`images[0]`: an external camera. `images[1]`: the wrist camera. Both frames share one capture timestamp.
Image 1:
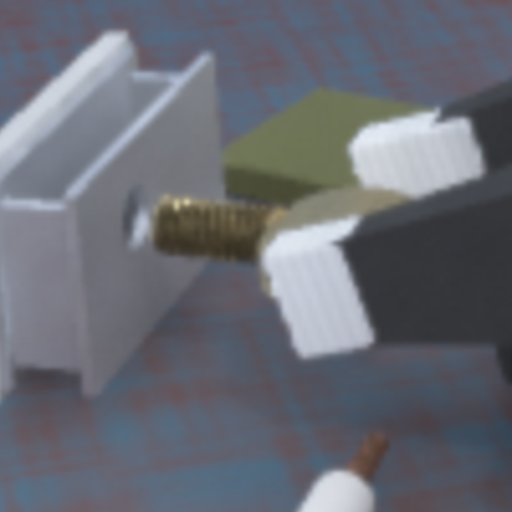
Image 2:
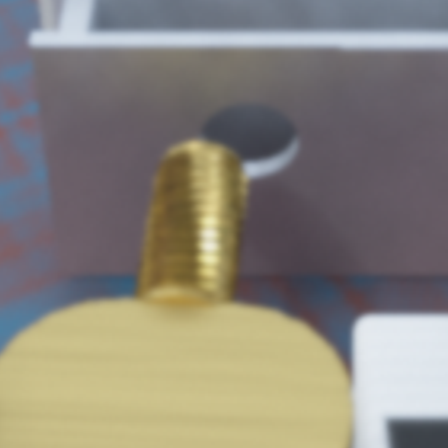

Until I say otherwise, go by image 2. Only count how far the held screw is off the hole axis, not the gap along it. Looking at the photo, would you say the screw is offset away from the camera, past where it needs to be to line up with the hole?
No
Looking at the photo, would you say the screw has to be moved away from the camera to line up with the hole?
Yes
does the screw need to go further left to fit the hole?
no
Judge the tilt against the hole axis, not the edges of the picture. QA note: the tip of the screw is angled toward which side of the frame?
Right
